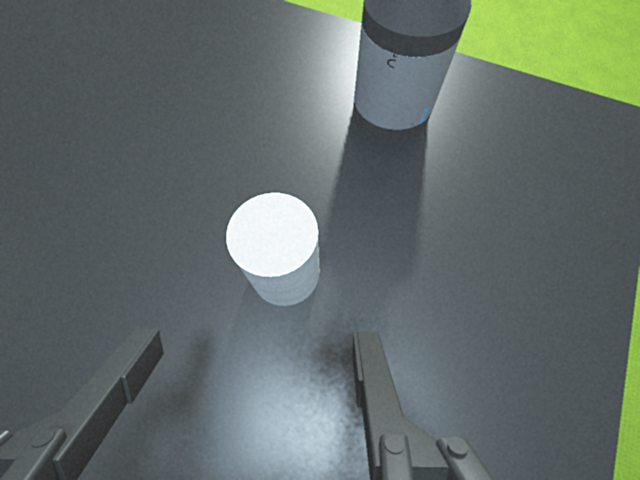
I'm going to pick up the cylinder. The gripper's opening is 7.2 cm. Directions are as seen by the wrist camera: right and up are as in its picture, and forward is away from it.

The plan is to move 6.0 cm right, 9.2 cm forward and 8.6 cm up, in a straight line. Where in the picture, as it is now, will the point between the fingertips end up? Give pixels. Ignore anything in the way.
[377, 165]

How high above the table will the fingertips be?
1.9 cm

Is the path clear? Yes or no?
No

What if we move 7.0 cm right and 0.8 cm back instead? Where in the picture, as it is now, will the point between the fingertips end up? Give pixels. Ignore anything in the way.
[450, 349]

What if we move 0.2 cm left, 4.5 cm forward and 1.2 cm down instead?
[269, 341]
